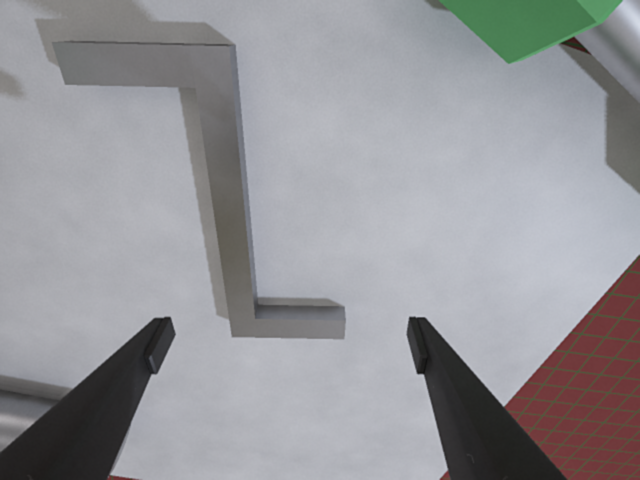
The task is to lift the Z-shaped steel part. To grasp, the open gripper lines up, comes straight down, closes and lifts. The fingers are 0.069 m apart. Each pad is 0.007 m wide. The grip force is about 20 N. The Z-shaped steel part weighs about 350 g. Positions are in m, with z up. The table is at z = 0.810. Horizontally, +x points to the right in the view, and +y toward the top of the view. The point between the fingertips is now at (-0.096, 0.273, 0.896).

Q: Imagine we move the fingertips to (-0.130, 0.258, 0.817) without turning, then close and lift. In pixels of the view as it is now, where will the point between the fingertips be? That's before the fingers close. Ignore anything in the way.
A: (235, 233)

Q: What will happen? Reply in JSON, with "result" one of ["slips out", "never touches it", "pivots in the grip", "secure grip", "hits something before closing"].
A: {"result": "secure grip"}
